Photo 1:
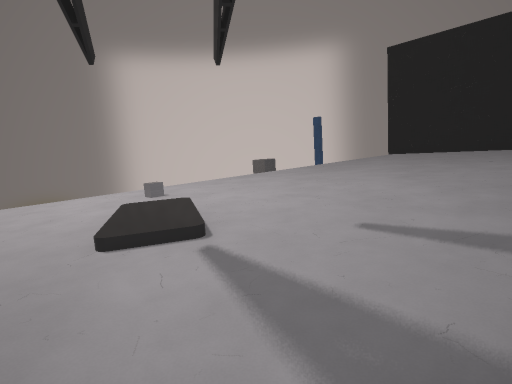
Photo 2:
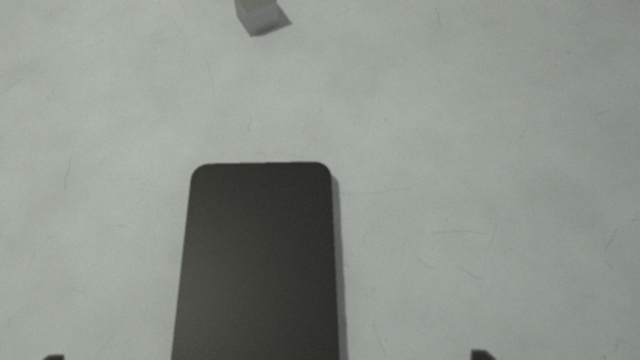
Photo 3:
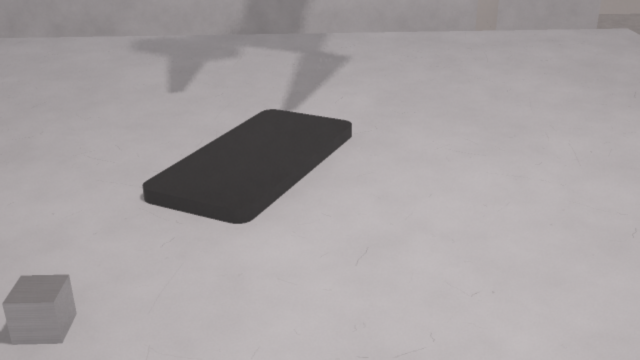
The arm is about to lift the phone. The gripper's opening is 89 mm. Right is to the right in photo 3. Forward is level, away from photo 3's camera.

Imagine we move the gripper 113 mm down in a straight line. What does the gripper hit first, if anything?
Nothing
